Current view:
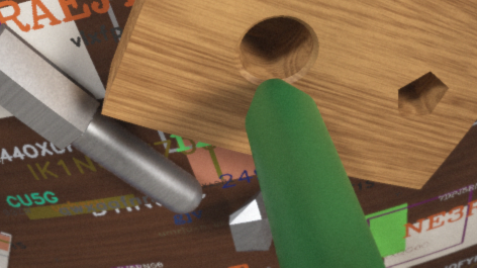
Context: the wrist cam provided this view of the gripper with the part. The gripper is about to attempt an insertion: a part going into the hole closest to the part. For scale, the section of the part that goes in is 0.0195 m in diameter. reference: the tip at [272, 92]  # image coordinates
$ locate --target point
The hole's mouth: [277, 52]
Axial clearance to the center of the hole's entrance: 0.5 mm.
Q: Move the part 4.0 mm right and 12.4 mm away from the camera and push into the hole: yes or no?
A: No. That move goes the wrong way. Tilt the part's back end 4° left, pivoting on its tip. Shift the part 4.0 mm right and 12.4 mm toward the camera. Then slide it straight in.

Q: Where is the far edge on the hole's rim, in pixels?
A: [284, 81]

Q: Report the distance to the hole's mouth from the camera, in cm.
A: 13.8 cm

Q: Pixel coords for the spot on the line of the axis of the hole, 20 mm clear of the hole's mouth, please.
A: [290, 100]

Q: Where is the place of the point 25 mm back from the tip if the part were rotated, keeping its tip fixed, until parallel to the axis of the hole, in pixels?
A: [286, 155]

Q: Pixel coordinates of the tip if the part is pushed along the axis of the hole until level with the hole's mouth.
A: [272, 91]
